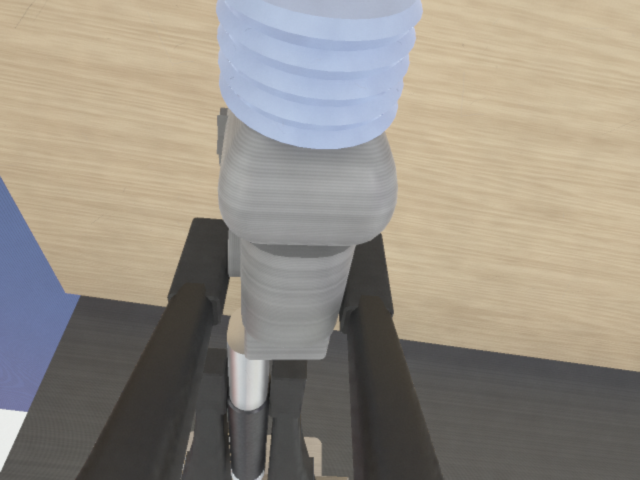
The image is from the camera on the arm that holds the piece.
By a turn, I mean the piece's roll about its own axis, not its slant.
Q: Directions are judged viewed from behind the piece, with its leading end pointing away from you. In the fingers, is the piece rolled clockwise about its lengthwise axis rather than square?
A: no
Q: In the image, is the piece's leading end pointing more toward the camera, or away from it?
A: away
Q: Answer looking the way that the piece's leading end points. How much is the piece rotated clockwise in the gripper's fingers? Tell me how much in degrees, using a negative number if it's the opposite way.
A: -5
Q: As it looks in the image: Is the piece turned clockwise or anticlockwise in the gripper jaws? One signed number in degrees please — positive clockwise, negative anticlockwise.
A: -5
